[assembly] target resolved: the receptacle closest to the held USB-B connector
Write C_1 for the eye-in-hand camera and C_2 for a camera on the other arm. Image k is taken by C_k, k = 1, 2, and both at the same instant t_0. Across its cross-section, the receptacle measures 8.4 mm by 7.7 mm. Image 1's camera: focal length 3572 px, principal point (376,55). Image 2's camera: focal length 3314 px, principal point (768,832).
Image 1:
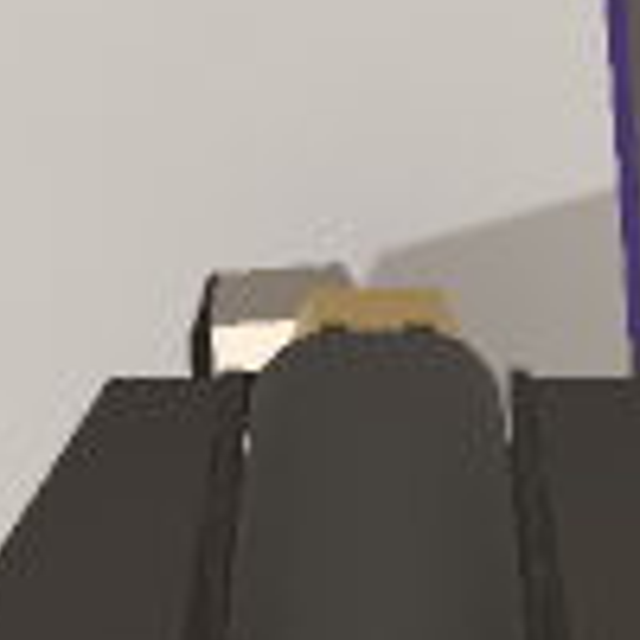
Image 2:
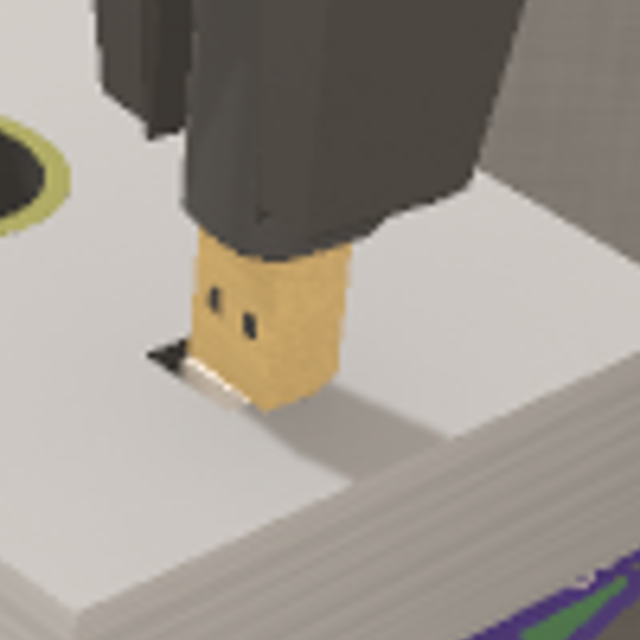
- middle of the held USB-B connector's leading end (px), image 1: (376,364)

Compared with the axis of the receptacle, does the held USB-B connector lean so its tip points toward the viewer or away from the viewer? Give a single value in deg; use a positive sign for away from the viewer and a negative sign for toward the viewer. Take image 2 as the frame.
0

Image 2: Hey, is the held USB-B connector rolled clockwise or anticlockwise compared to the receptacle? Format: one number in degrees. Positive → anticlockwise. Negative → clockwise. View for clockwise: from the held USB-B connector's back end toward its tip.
-5
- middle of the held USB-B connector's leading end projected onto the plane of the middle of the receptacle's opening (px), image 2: (266,394)
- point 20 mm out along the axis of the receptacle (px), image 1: (271,533)
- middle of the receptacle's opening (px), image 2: (228,365)

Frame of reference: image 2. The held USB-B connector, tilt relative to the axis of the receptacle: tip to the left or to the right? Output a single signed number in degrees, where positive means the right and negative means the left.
0
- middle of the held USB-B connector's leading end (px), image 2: (268,371)
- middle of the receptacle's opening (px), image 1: (284,350)

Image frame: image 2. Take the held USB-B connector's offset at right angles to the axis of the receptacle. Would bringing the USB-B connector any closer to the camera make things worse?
Yes
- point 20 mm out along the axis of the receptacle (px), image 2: (251,103)
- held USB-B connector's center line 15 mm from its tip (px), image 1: (376,500)
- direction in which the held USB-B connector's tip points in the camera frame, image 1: [0.00, -0.28, 0.96]
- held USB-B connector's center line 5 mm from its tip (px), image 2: (274,307)
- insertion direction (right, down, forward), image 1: [0.00, -0.28, 0.96]
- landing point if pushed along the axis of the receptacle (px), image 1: (376,349)

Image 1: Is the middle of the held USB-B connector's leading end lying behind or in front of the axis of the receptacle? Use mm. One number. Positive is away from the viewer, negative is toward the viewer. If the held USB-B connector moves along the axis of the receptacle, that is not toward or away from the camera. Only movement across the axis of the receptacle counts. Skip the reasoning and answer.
0
